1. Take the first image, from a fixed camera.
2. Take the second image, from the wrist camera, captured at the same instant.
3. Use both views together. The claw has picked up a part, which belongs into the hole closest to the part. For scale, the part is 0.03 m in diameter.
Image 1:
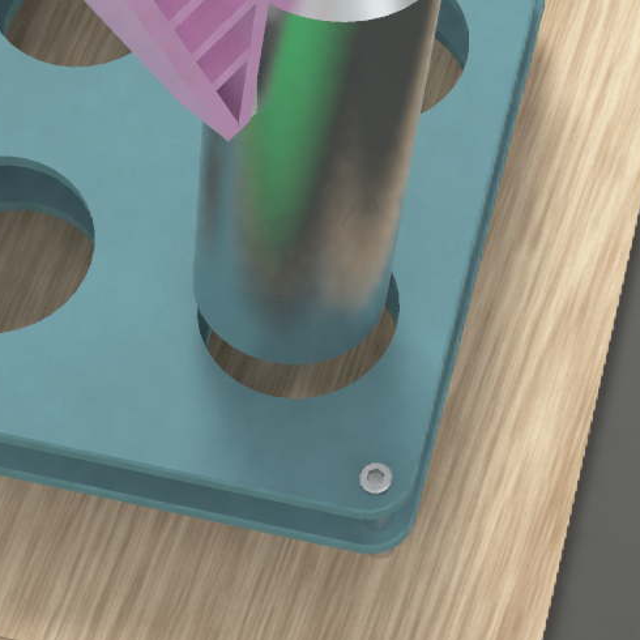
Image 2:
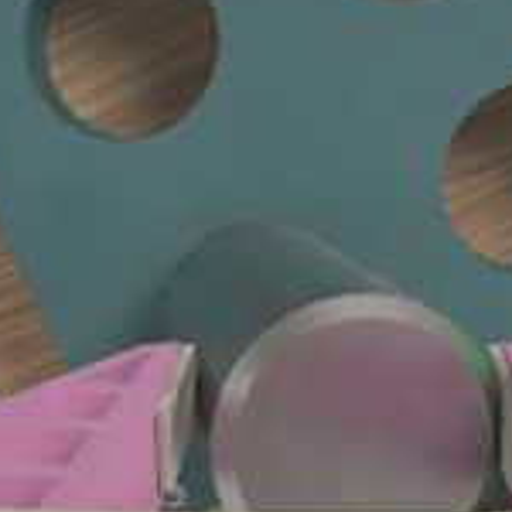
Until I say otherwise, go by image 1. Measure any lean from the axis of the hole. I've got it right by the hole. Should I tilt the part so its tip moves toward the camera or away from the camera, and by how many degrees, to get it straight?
Tip away from the camera, 7.2°
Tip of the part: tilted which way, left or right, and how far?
8.3° to the left
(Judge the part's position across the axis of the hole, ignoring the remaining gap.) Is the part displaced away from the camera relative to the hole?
Yes
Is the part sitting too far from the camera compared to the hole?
Yes
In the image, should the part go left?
No
